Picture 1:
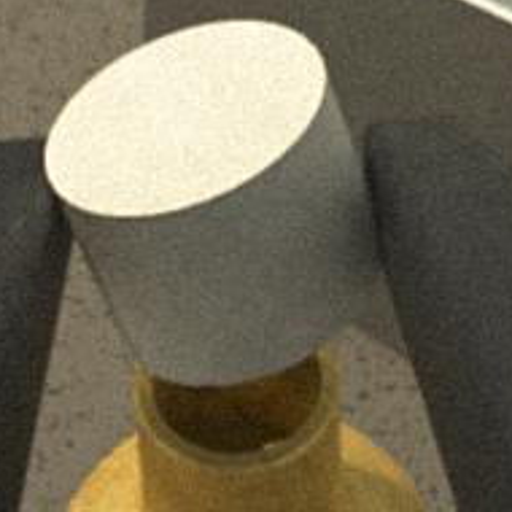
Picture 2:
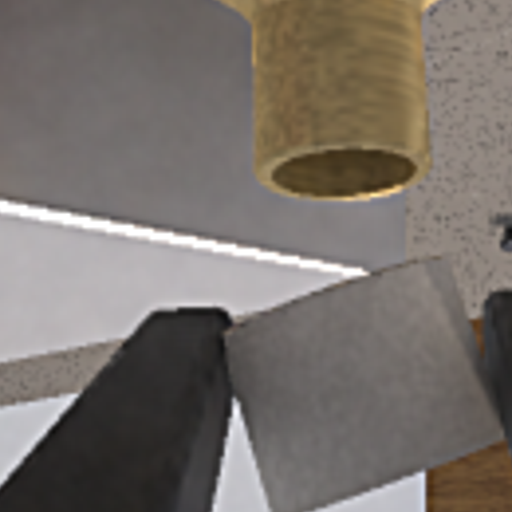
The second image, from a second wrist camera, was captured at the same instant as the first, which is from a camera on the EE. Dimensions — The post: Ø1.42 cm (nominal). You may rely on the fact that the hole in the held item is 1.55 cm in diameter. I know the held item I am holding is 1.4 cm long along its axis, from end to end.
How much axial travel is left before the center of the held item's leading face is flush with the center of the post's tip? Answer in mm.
9.8 mm
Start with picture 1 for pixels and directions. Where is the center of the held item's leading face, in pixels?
x=250, y=277
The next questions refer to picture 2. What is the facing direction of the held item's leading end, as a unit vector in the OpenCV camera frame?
[-0.33, -0.89, 0.33]
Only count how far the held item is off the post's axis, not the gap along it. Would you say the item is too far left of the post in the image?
Yes
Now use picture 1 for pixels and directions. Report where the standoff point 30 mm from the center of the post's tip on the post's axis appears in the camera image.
x=220, y=39
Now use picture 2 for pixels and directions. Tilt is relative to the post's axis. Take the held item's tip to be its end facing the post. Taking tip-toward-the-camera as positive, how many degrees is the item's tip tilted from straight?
8 degrees
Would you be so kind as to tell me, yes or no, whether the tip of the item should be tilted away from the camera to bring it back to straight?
Yes
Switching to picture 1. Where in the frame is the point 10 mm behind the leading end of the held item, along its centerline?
x=202, y=156
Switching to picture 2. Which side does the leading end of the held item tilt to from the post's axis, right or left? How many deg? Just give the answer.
left, 16 deg
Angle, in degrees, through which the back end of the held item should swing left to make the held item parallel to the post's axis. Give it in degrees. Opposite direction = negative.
16
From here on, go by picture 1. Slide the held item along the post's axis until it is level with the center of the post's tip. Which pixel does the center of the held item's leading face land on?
x=254, y=377
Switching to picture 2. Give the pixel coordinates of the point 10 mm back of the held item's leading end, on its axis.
x=376, y=429
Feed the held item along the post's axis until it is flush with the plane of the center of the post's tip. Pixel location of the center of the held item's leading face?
x=328, y=174
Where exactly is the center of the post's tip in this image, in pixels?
x=344, y=173
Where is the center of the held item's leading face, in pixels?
x=334, y=297
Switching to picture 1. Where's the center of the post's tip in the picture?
x=236, y=377
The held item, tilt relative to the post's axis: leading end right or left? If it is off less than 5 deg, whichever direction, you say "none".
right
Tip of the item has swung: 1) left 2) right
2
